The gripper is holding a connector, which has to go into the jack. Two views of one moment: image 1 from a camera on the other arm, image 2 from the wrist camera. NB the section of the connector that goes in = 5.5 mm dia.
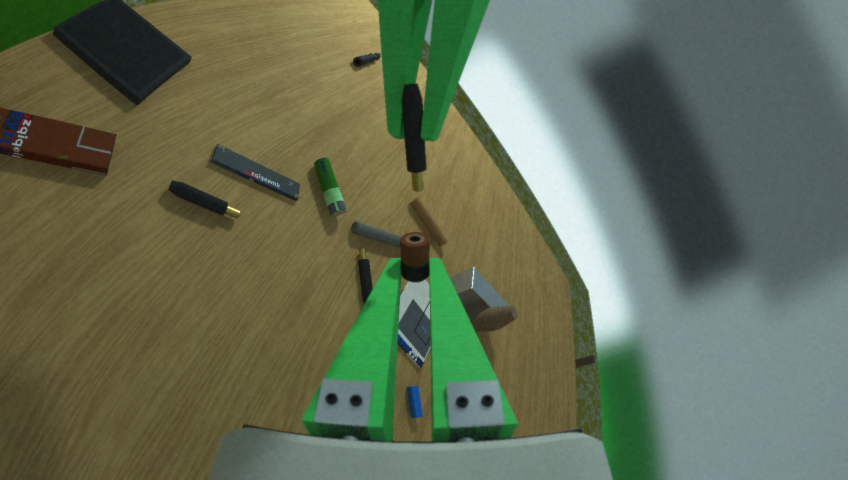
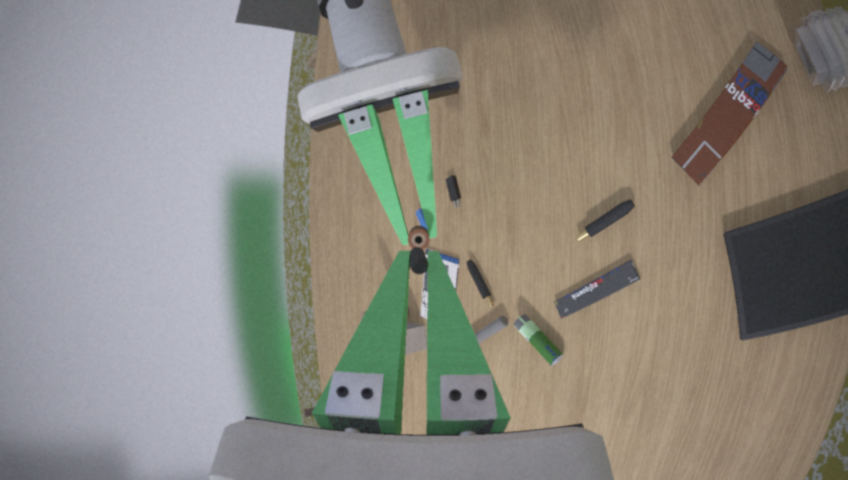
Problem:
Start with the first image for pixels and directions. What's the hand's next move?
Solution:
Tilt the connector's tail end 3° right, pivoting on its leading end. Shift the connector 2.0 mm left and 3.1 mm closer to the camera. Then slide it straight in.
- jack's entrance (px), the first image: (414, 238)
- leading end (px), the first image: (418, 190)
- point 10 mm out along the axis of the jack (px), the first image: (414, 221)
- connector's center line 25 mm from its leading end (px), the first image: (414, 141)
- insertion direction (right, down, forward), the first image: [0.00, 0.86, 0.51]
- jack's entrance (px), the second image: (418, 239)
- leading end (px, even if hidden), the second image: (416, 251)
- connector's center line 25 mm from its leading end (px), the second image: (417, 258)
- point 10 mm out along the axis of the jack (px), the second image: (418, 242)
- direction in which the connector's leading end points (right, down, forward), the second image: [-0.05, -0.12, 0.99]
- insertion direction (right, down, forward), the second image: [0.00, -0.16, 0.99]
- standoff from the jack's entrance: 26.0 mm
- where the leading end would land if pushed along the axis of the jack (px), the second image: (417, 244)
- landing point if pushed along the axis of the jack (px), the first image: (418, 235)
